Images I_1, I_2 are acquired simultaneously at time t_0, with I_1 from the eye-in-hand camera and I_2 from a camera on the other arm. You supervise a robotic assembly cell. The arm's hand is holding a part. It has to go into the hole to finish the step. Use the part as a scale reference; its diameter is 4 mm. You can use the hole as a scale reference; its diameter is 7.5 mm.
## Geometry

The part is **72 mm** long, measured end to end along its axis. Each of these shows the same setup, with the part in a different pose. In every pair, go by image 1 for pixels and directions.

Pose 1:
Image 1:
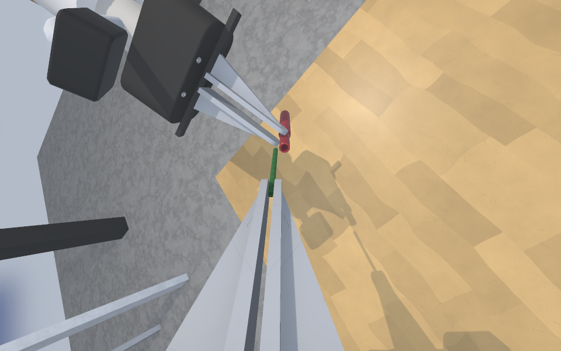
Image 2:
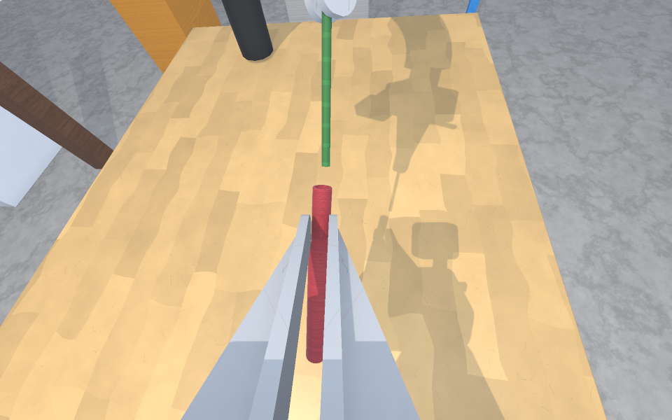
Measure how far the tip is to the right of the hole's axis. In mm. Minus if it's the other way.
-8
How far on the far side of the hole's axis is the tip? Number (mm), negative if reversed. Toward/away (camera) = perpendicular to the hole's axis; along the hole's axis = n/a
-3
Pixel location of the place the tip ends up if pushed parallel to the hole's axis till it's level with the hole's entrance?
(276, 144)

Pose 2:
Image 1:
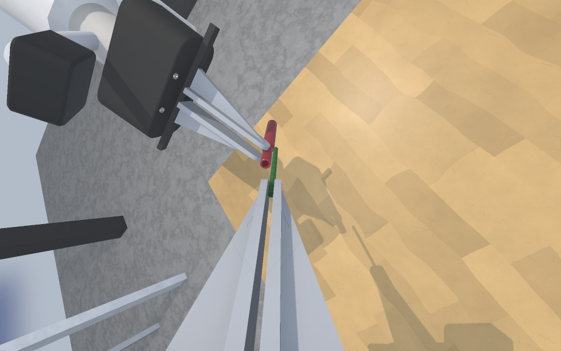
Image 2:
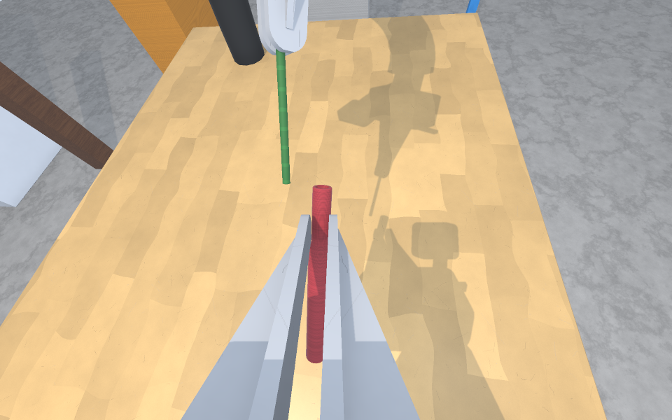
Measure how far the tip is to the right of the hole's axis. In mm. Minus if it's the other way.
8
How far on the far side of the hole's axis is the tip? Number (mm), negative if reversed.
-17
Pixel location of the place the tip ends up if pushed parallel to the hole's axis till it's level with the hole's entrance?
(275, 148)
